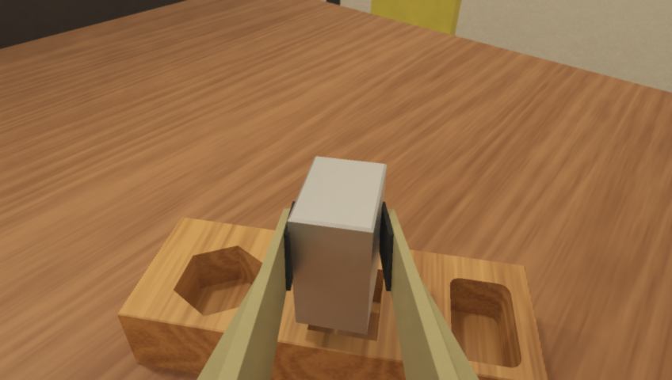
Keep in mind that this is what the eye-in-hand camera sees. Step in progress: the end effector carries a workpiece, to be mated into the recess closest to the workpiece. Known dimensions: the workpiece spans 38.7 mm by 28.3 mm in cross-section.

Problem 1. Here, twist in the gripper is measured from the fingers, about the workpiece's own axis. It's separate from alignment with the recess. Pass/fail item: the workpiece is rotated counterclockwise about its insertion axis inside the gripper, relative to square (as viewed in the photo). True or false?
False
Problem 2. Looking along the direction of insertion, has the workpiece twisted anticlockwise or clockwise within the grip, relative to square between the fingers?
clockwise
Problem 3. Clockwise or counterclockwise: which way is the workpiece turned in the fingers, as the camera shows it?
clockwise
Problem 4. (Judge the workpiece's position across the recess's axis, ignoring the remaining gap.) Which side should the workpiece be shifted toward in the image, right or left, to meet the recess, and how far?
Right, 3.8 mm
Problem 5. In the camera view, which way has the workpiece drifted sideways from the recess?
To the left
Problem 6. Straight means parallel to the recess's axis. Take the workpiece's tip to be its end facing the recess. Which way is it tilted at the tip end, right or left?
right
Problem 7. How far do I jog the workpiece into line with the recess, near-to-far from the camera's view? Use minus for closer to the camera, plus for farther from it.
+4.7 mm
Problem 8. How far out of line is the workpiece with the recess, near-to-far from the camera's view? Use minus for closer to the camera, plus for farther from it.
-4.7 mm
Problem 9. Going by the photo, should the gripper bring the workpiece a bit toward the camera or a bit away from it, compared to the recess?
A bit away from the camera, 4.7 mm.
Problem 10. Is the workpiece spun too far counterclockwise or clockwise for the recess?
Clockwise
